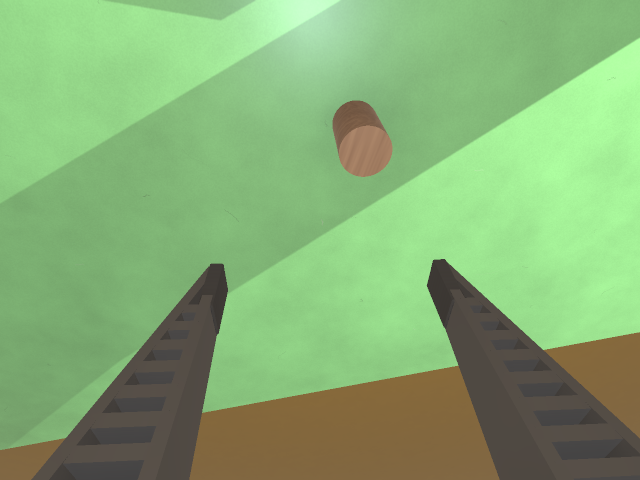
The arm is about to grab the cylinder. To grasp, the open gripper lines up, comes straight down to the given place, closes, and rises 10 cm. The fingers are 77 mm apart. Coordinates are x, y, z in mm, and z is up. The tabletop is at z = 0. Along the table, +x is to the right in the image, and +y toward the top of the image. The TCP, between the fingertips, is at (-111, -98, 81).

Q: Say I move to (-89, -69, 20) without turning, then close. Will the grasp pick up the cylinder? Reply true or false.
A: true

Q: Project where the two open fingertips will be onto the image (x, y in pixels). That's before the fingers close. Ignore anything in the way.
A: (284, 139) and (448, 139)
